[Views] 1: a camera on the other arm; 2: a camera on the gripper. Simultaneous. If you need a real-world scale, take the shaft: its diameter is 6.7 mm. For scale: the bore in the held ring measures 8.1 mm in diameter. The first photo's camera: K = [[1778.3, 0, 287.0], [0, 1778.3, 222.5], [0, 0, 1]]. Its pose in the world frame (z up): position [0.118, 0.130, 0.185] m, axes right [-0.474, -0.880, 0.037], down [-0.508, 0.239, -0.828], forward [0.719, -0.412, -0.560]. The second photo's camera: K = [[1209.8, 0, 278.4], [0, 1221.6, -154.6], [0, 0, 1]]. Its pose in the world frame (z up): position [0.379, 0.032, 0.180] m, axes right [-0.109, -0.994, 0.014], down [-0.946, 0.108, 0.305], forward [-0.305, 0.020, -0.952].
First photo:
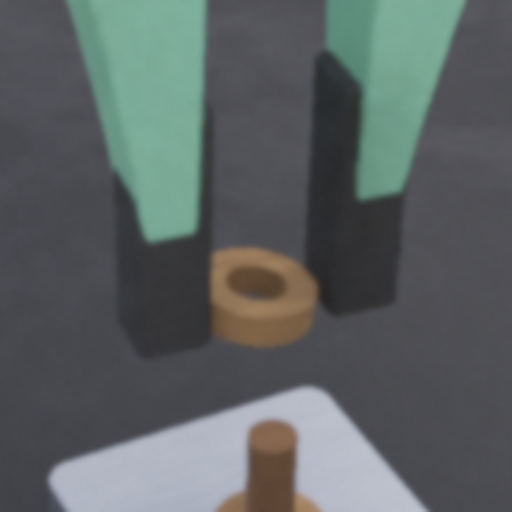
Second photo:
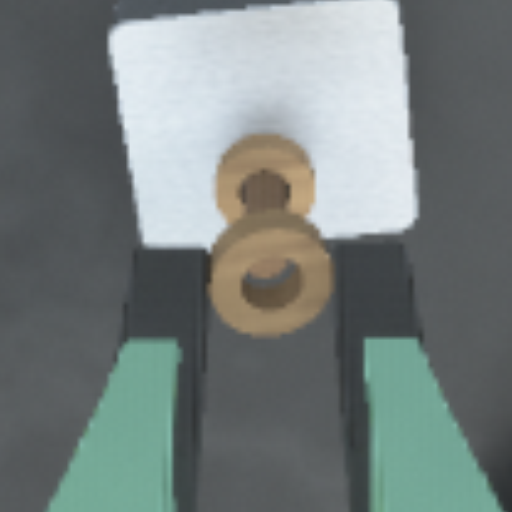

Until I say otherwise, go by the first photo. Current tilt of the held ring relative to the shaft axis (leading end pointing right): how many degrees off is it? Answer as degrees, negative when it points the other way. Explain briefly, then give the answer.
Leading end at (251, 311)
10 mm back along its center line: (263, 247)
If it were straight, that would be at (253, 248)
The difference has a component of 9.8 px right
At about 7.92 px/mm, that's 9.8 / 7.92 = 1.2 mm
Its rear end leans asin(1.2 / 10) = 7° that way, so its leading end points left
So: -7

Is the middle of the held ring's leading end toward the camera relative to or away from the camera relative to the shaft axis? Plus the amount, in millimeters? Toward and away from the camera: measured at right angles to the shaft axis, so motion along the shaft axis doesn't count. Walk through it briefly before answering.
The first photo: leading end at (251, 311), shaft at (272, 435)
The second photo: leading end at (267, 260), shaft at (265, 258)
Let g be the gap along the axis, d the offset away from the first photo's camera, and s the offset to the right in the first photo
s ≈ -3.4 mm
In the first photo it looks 15.8 mm out along the axis: 0.76 g + 0.65 d + 0.01 s = 15.8
In the second photo it looks 0.3 mm out along the axis: 0.59 g - 0.74 d + 0.31 s = 0.3
Solving: g = 13.3 mm, d = 8.8 mm
So: 8.8 mm away

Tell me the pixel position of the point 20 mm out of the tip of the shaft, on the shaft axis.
(278, 312)

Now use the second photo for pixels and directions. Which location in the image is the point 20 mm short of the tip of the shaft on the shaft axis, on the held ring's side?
(265, 357)

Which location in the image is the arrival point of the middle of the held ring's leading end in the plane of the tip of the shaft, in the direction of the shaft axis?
(266, 200)

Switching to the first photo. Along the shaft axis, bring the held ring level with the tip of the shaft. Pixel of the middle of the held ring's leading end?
(248, 391)

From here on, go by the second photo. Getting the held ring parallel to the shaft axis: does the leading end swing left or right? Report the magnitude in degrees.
7 degrees right

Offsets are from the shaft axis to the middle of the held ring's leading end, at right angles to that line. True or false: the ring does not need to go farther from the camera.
False

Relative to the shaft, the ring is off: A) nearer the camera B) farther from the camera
A
